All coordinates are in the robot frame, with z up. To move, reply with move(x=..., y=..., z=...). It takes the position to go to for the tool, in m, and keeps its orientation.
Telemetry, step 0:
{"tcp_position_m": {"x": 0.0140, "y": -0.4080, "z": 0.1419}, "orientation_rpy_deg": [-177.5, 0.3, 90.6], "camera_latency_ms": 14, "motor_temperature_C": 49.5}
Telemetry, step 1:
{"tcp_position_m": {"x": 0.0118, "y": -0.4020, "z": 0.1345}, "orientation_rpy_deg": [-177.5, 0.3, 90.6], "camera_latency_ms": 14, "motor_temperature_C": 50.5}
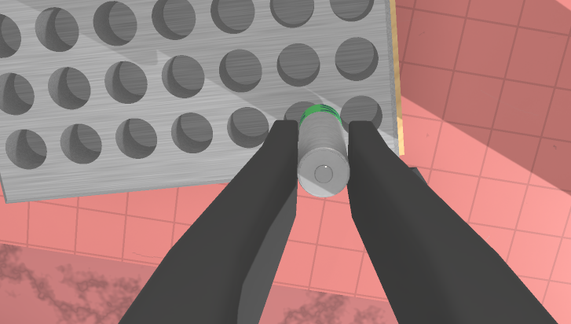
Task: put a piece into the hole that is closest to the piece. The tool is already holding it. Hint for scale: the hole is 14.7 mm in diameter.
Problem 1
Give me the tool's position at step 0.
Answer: {"x": 0.0140, "y": -0.4080, "z": 0.1419}
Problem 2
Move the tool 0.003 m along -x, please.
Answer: move(x=0.0088, y=-0.4020, z=0.1345)
